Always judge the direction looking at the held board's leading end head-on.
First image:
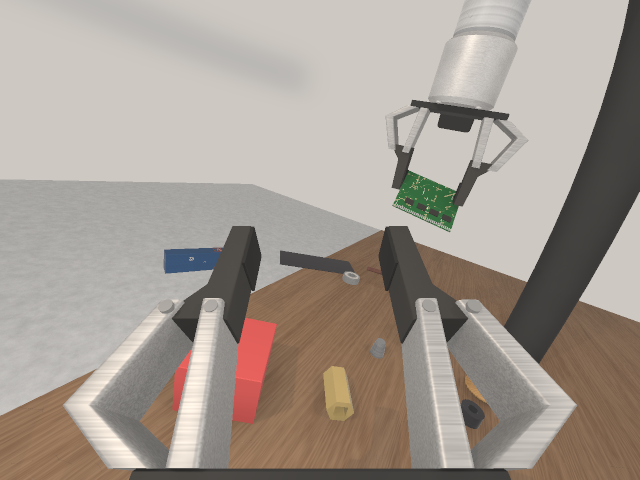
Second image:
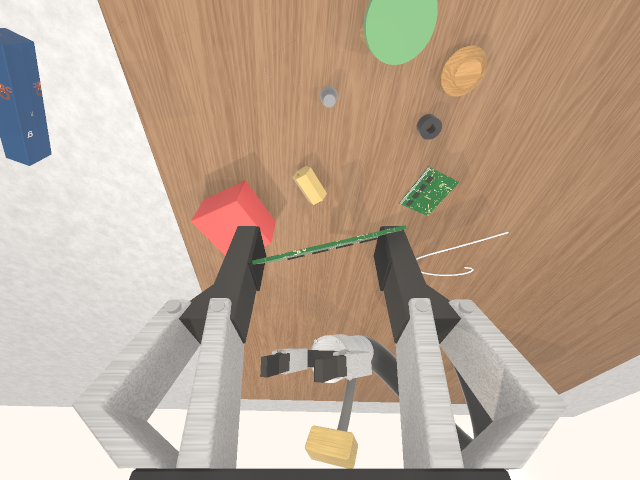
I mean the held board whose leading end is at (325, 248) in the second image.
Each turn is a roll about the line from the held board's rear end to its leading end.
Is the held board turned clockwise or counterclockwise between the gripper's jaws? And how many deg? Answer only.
Clockwise, 13 degrees
